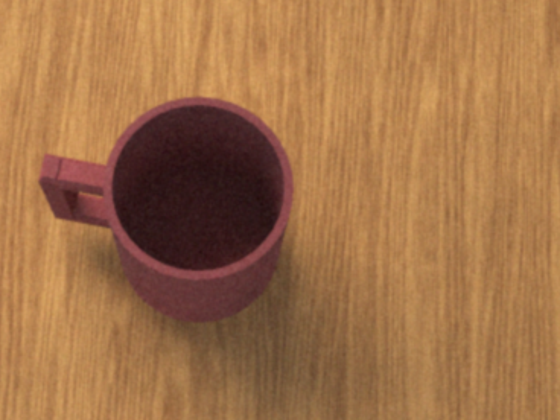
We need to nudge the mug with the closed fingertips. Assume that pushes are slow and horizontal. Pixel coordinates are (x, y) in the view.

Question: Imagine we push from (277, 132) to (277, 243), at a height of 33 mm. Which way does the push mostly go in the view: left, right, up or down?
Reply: down

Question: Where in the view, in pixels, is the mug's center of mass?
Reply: (184, 218)

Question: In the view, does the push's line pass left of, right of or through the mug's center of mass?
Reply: Right of it

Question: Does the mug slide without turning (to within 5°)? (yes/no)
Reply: no
